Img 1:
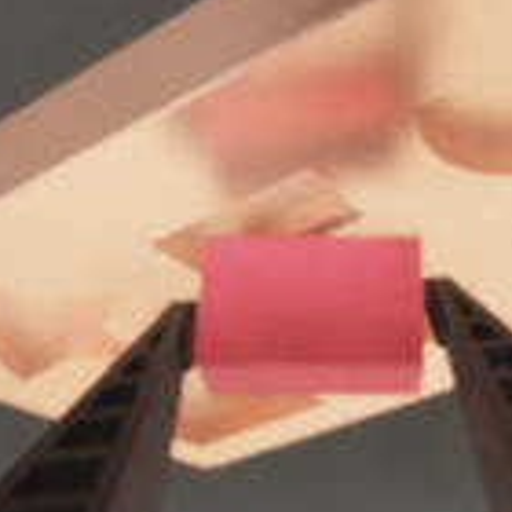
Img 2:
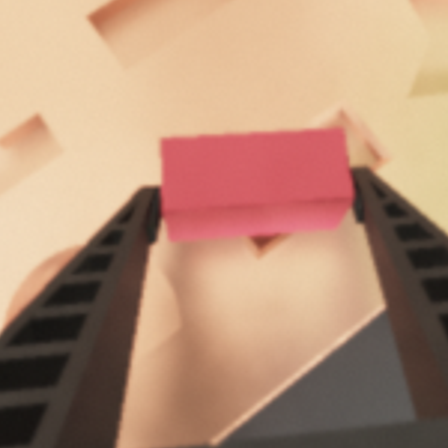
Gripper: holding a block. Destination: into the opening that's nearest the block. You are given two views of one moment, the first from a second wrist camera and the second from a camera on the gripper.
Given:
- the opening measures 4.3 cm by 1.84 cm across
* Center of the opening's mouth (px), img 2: (302,176)
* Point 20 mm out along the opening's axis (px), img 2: (303,158)
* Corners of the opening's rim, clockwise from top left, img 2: (218,196), (342,106), (383,156), (259,250)
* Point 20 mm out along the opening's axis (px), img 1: (253,315)
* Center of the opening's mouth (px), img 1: (250,233)
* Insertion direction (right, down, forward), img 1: [-0.10, -0.84, 0.53]
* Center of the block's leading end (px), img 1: (316,254)
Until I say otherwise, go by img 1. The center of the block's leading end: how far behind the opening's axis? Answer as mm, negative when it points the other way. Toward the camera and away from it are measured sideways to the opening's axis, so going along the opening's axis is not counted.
-9.1
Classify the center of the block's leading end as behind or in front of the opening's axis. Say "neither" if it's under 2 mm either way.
In front
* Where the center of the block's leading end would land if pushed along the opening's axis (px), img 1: (312,206)
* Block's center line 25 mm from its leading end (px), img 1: (312,371)
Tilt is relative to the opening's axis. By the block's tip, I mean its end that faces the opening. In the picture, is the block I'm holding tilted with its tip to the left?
No
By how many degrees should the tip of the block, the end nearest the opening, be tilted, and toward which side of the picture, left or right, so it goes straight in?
6° to the left
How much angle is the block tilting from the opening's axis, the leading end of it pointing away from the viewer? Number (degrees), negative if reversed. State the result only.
-5
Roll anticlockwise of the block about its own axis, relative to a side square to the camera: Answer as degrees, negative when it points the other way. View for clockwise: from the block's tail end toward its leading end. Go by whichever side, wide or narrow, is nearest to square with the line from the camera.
4
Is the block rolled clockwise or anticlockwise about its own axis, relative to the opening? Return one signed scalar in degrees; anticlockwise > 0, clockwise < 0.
-32
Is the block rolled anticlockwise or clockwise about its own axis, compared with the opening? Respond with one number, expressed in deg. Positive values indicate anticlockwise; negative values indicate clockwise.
-32
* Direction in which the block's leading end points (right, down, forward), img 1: [0.01, -0.89, 0.46]
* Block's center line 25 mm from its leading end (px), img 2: (256,170)
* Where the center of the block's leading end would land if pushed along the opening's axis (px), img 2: (253,210)
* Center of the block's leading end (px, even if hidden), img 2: (251,202)
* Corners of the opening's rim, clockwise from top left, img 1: (146,251), (305,176), (355,215), (202,282)
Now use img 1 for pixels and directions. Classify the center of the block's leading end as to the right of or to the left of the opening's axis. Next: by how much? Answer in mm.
Right, 13.6 mm
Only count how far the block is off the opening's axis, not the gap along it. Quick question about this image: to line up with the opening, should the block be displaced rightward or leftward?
It should be displaced leftward.
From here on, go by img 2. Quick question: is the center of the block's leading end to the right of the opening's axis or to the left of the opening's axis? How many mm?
Left, 13.3 mm
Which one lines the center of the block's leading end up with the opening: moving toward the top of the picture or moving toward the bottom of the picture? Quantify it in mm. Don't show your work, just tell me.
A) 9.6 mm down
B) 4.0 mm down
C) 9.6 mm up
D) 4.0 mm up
C
